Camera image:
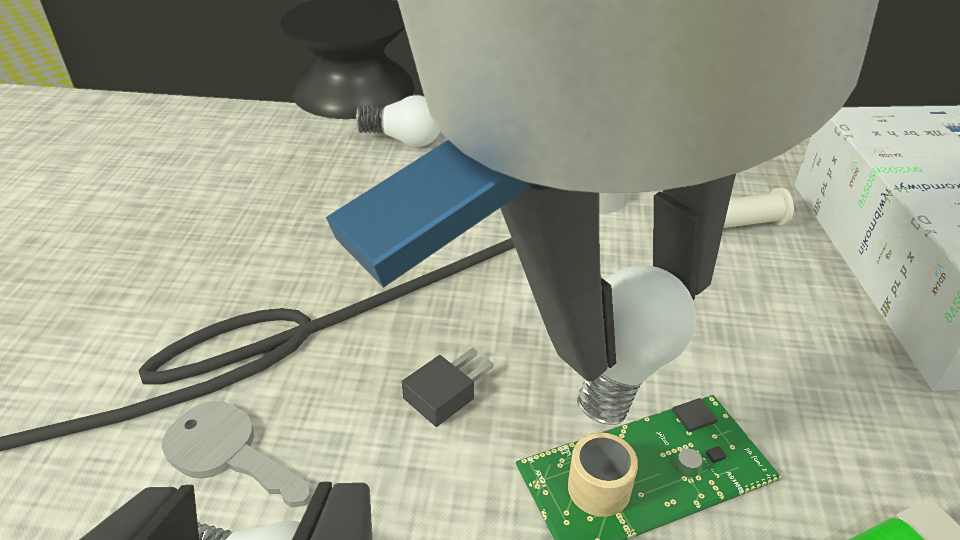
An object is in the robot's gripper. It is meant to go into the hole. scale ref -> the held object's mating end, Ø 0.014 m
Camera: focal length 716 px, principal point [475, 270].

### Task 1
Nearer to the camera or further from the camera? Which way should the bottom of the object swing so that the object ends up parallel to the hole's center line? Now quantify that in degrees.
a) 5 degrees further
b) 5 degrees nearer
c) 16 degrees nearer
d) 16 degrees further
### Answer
d
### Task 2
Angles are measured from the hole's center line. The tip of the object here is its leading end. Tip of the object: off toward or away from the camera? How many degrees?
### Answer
Toward, 16°
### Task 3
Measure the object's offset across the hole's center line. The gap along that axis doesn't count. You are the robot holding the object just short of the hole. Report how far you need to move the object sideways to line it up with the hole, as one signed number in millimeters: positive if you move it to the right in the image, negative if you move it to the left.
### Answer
+4 mm
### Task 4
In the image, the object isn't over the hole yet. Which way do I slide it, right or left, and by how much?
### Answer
Right, 4 mm
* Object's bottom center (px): [600, 408]
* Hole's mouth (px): [605, 458]
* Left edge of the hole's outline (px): [579, 452]
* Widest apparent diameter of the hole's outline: 52 px
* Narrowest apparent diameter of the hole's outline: 42 px
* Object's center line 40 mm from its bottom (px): [657, 282]
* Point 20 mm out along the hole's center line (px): [614, 414]
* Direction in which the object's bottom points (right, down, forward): [-0.26, 0.85, 0.46]
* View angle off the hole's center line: 36 degrees
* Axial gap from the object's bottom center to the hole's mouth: 21 mm
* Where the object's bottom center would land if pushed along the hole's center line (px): [591, 456]
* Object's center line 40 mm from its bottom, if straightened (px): [620, 298]
